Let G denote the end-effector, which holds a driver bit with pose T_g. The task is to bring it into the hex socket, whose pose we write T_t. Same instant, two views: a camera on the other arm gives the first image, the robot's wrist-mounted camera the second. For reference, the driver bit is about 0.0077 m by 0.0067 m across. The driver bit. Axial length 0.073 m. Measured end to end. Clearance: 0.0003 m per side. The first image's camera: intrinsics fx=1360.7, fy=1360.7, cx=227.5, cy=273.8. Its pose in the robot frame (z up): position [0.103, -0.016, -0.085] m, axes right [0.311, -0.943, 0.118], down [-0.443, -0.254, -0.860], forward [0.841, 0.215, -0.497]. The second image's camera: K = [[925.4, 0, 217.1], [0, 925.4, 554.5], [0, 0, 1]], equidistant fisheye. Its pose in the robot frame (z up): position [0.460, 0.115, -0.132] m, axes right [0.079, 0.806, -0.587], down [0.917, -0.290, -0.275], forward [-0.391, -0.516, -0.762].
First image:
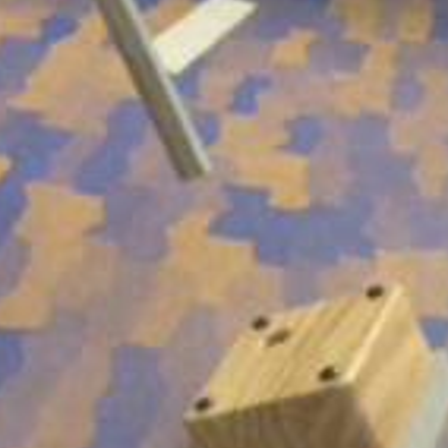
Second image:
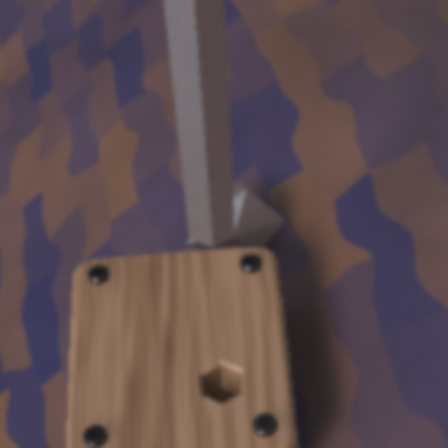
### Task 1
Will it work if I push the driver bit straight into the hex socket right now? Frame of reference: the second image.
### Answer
Yes. It's lined up and straight, so slide it straight in.
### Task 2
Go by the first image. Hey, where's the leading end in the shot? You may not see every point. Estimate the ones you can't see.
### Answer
[196, 175]
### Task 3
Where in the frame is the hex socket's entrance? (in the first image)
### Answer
[274, 338]
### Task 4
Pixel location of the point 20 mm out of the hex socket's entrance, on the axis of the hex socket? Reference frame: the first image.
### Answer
[239, 263]
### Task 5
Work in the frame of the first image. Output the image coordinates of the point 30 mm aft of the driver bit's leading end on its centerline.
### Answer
[138, 52]
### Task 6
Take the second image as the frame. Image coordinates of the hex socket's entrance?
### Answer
[221, 382]
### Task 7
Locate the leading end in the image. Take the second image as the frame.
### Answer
[211, 229]
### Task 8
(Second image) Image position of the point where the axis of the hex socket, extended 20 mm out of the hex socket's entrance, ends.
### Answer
[216, 318]
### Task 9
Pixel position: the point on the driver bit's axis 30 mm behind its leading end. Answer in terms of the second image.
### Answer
[199, 72]
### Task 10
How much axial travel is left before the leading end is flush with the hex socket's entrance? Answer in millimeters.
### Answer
43 mm
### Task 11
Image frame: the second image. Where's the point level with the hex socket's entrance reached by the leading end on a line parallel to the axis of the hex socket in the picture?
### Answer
[223, 382]
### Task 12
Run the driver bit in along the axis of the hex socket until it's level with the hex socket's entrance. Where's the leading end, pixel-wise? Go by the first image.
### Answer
[274, 338]
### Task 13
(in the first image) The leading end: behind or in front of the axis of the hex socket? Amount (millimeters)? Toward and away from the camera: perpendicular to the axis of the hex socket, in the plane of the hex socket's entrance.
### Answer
0 mm
